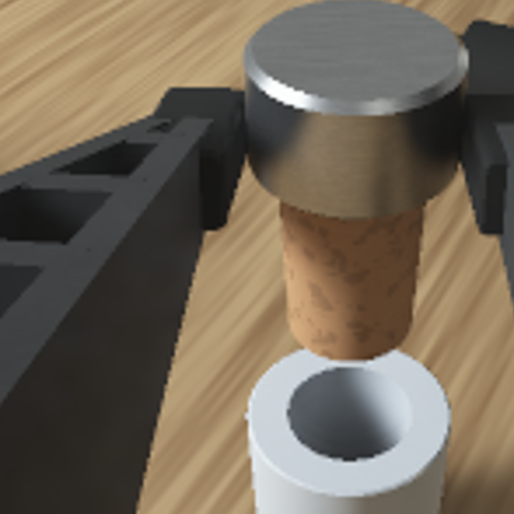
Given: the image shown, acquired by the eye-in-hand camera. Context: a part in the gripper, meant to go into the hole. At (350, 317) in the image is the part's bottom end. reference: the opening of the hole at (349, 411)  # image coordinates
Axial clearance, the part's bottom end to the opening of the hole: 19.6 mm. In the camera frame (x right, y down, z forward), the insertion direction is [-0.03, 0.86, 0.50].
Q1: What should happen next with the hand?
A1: It's lined up and straight, so guide it straight in.
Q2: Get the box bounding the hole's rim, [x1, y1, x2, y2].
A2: [287, 366, 411, 460]
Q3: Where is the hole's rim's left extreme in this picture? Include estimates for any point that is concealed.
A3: (287, 410)
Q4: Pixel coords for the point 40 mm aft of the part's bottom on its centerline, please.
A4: (356, 46)
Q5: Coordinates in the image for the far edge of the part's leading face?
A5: (351, 275)
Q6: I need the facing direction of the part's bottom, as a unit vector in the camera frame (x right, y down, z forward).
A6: [-0.03, 0.86, 0.50]
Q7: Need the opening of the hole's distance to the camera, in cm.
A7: 14.3 cm
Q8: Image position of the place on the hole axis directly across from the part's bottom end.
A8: (351, 316)
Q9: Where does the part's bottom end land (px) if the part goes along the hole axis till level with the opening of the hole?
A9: (348, 412)
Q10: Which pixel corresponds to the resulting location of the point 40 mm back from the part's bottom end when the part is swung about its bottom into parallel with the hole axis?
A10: (356, 46)
